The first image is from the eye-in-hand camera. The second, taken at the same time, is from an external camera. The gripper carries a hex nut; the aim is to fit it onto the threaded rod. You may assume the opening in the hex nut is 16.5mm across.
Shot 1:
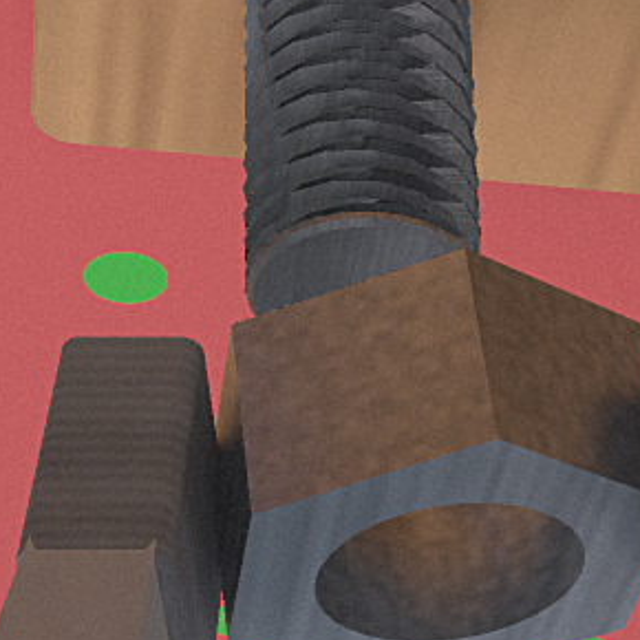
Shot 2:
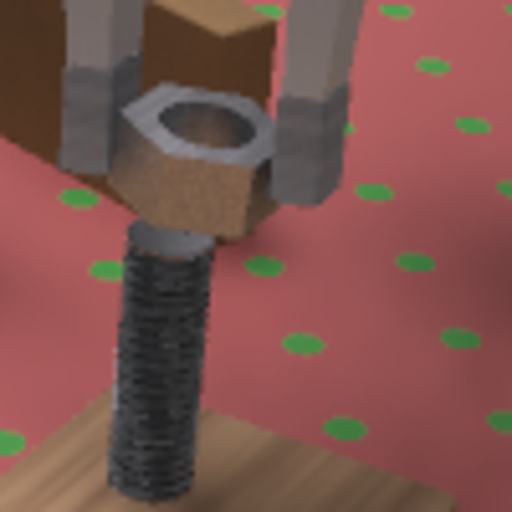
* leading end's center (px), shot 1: (421, 391)
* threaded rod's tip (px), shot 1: (364, 297)
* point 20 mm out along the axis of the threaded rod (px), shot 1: (371, 563)
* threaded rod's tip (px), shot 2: (170, 233)
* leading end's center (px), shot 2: (193, 197)
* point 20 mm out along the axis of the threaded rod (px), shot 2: (180, 124)
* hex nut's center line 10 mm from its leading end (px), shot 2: (204, 144)
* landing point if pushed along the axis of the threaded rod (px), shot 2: (190, 237)
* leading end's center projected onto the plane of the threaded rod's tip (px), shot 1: (418, 295)
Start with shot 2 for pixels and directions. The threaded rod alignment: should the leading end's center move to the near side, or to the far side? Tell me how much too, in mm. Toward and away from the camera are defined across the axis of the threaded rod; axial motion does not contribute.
far side, 0.9 mm
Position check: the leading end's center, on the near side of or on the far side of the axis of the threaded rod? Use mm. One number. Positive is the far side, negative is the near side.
-0.9
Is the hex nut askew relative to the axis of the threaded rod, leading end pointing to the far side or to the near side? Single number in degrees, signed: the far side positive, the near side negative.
1
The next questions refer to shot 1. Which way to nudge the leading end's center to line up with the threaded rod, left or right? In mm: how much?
left, 3.5 mm
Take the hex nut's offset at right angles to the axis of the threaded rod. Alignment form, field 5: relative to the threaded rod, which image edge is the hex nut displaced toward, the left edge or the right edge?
Right edge
